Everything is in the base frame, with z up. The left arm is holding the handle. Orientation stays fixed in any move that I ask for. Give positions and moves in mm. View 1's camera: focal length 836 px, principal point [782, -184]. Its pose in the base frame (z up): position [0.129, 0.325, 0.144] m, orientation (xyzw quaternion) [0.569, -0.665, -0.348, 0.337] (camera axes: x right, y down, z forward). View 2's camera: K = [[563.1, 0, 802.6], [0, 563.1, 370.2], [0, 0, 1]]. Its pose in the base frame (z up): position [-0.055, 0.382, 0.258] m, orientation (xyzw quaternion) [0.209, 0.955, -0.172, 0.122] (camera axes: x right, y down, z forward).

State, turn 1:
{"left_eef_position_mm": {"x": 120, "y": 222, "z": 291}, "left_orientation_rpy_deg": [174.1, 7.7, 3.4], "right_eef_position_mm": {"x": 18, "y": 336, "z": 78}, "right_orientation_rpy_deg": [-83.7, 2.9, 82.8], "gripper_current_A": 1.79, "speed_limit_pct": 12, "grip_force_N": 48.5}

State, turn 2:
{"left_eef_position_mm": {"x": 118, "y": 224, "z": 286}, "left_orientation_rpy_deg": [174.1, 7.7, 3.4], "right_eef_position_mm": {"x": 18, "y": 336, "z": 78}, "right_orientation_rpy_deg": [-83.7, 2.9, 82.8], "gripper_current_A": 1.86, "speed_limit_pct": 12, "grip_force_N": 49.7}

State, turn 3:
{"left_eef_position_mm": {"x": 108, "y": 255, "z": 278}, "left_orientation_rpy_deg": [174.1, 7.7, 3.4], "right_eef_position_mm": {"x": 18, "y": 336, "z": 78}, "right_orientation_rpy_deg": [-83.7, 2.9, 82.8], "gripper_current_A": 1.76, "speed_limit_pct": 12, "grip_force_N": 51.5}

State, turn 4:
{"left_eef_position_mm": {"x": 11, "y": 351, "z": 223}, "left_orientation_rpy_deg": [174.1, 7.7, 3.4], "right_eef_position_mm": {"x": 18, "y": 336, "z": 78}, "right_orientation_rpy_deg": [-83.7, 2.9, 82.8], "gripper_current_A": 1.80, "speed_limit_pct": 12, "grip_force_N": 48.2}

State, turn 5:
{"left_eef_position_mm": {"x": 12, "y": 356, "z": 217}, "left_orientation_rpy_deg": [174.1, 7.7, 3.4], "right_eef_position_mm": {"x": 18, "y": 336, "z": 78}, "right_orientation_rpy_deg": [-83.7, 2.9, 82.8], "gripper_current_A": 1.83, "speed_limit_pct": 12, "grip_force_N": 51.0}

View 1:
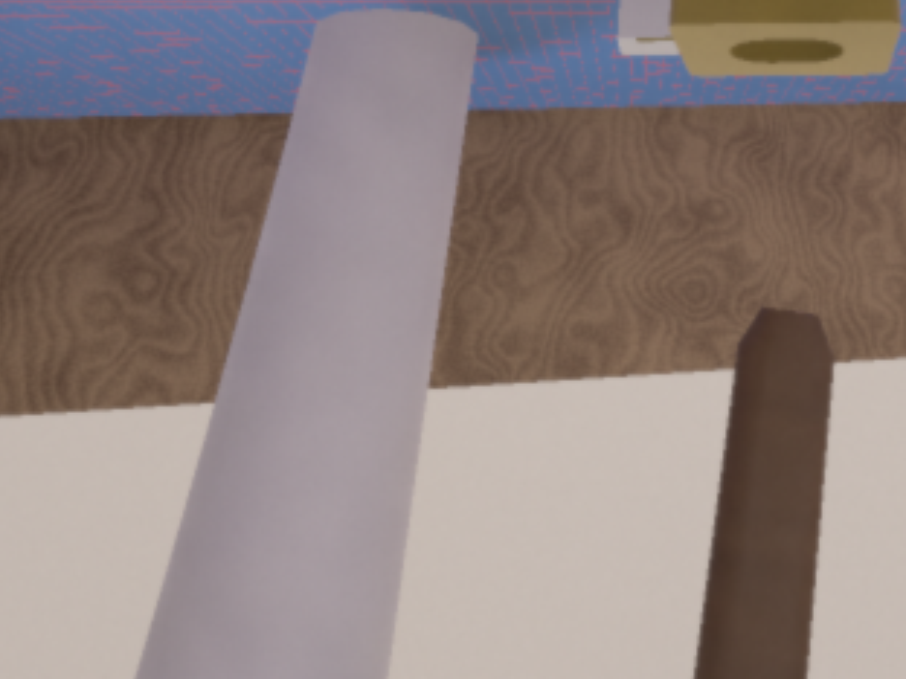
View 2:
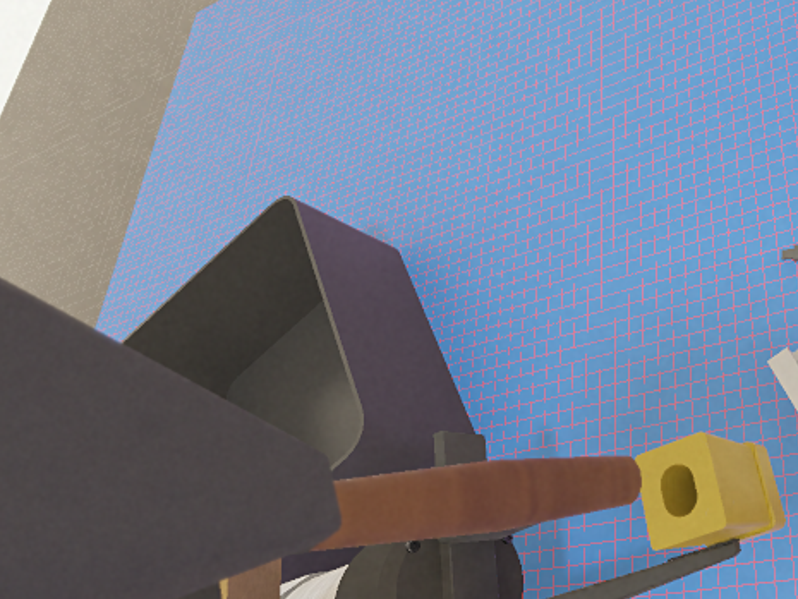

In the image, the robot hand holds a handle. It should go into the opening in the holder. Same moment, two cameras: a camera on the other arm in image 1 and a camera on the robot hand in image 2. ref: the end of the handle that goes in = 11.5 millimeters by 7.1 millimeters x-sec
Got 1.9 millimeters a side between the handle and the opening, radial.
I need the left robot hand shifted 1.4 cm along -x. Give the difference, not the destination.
{"x": -14, "y": 0, "z": 0}

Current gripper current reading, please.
1.83 A
